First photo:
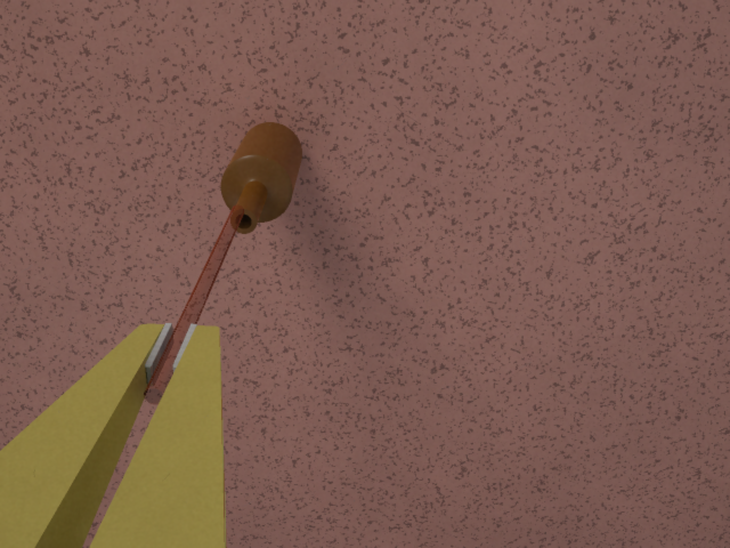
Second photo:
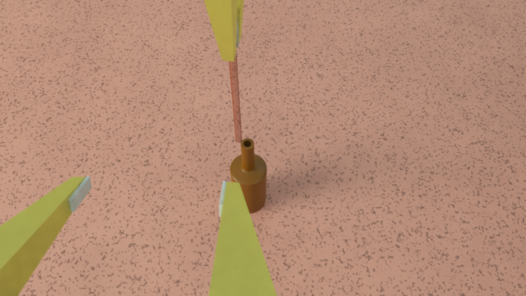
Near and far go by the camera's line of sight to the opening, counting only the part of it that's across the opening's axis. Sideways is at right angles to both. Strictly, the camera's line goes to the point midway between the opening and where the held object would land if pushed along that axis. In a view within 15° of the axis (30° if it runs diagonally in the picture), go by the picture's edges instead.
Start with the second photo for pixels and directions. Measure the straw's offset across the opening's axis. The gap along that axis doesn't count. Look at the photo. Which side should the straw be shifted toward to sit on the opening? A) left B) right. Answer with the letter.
B
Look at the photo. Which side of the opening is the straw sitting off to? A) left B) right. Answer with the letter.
A
